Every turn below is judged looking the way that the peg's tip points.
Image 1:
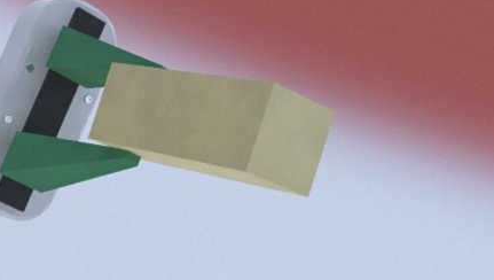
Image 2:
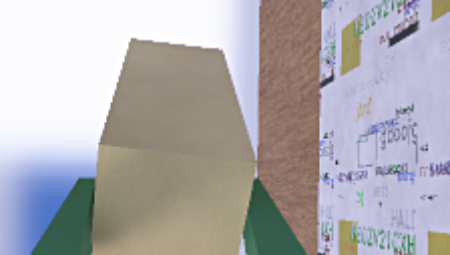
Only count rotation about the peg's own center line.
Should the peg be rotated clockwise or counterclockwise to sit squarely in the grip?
counterclockwise
